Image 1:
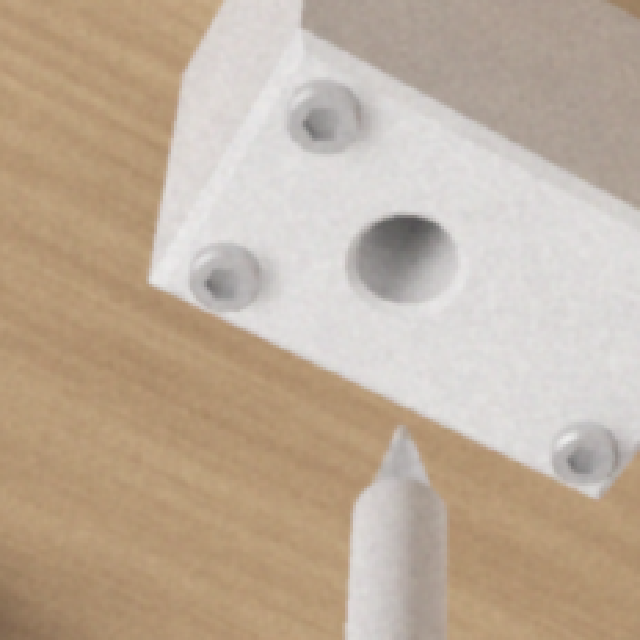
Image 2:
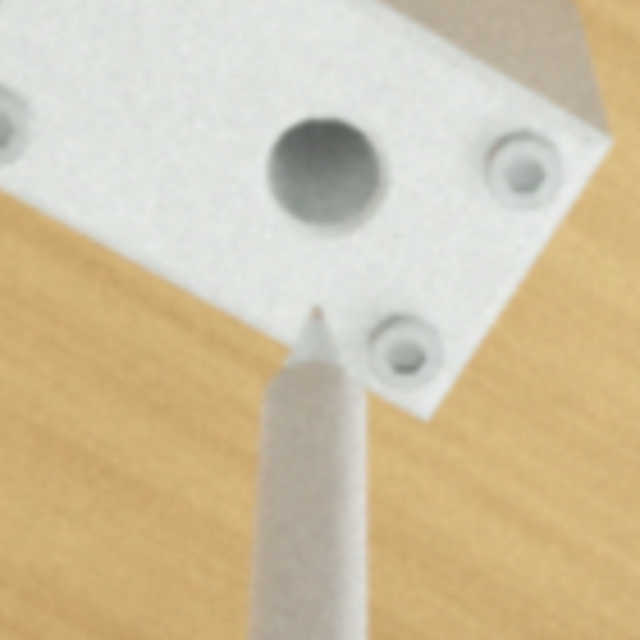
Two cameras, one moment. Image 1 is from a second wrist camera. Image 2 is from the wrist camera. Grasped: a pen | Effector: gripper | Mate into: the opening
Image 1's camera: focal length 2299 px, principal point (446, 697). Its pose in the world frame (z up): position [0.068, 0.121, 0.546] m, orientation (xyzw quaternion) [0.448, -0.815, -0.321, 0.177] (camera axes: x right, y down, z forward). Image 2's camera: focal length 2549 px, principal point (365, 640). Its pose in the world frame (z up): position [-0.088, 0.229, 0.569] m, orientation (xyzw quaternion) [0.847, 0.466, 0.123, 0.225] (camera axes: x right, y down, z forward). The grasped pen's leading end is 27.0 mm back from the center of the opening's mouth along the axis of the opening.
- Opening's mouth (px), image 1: (406, 265)
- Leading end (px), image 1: (403, 428)
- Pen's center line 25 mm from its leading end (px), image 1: (398, 592)
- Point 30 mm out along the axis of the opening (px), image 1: (402, 460)
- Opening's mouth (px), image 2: (322, 175)
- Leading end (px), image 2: (316, 308)
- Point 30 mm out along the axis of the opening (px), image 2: (316, 311)
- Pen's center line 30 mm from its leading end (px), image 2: (309, 528)
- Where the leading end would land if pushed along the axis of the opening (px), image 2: (322, 186)
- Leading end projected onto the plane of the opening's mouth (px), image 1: (406, 256)
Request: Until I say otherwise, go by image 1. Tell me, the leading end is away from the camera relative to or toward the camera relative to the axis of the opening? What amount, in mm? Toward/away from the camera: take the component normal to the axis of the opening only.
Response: Toward, 1.0 mm
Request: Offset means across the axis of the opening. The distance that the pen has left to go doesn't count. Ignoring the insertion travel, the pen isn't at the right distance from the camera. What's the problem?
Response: It's too close to the camera.
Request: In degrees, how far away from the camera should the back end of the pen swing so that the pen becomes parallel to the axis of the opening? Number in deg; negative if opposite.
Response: 7
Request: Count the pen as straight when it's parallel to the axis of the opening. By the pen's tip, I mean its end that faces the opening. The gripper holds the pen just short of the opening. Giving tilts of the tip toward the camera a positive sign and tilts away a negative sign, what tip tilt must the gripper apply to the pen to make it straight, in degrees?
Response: +7°
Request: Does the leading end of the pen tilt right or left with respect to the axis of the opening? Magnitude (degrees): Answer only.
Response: 0°
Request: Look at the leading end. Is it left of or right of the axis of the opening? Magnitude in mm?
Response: 0.0 mm
